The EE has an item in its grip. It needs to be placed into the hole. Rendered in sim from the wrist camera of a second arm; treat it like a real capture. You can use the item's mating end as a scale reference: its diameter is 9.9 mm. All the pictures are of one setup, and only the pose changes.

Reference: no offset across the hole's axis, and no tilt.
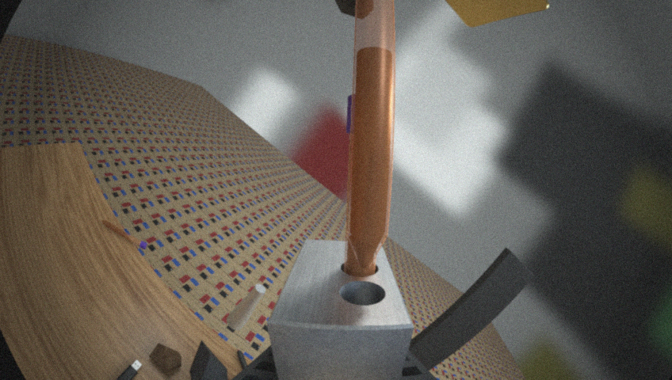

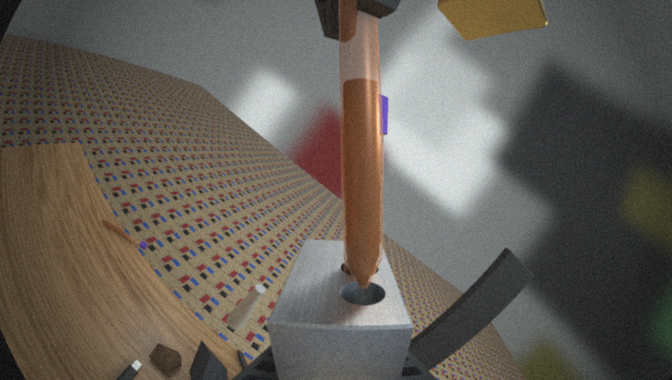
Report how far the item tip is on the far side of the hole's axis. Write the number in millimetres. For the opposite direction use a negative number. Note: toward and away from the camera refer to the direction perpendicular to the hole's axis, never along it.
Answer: 1.5

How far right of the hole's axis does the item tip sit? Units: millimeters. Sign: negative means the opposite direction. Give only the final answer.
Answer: -0.1

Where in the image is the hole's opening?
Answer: (362, 292)

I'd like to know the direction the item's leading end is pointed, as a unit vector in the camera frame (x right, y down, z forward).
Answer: [0.02, 0.99, 0.11]

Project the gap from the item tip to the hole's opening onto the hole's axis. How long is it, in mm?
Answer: 0.8 mm

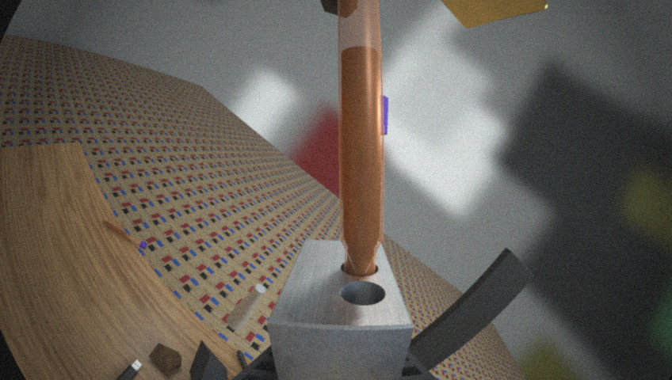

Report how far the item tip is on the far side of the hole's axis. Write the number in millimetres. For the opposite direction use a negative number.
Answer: -1.4

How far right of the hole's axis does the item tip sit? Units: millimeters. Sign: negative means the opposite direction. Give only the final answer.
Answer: -0.8

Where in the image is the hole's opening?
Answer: (362, 292)

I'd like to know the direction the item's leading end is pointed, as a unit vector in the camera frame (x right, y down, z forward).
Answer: [0.01, 0.99, 0.14]

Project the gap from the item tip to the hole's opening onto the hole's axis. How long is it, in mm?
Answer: 7.0 mm

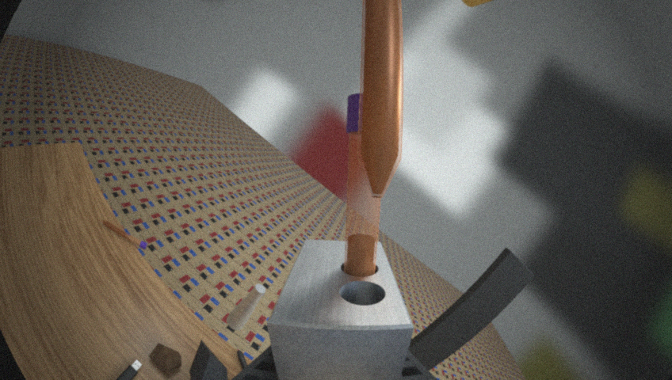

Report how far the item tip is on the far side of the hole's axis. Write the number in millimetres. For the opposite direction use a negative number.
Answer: -0.7

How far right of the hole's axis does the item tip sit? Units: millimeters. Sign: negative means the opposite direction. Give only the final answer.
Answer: 1.8

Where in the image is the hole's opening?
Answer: (362, 292)

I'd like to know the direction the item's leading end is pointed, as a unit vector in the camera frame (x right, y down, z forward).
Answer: [-0.04, 0.99, 0.13]

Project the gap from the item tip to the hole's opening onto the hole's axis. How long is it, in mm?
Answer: 26.0 mm
